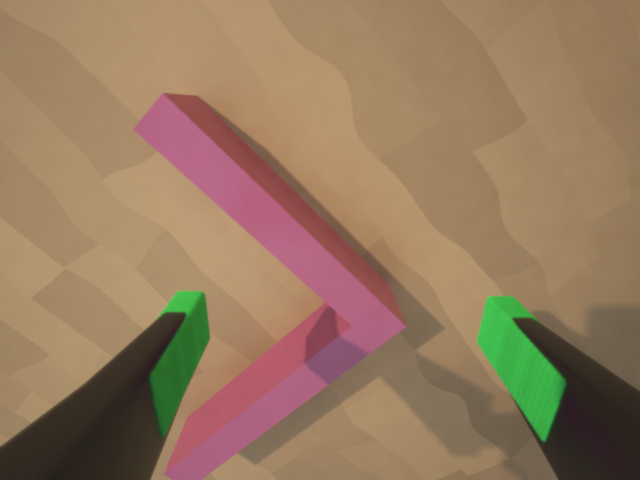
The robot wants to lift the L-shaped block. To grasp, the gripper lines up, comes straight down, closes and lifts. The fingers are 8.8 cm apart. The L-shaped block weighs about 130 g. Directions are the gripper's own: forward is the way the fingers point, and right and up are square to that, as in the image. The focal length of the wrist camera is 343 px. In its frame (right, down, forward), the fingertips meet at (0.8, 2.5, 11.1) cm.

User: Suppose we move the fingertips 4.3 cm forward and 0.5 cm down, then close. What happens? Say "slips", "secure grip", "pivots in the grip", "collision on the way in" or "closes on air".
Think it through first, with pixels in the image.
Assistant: Open fingertips: (239, 269) and (437, 272)
Their height above the table: 1.9 cm
Way in: clear.
The fingers overlap it by 1.6 cm from their tips.
Width at the pads: 4.1 cm
Once gripped, the pads press on it head-on.
Weight: about 130 g
Center of mass: (276, 316), 3.9 cm horizontally from the middle of where it's gripped
The pads can hold that.
Answer: secure grip
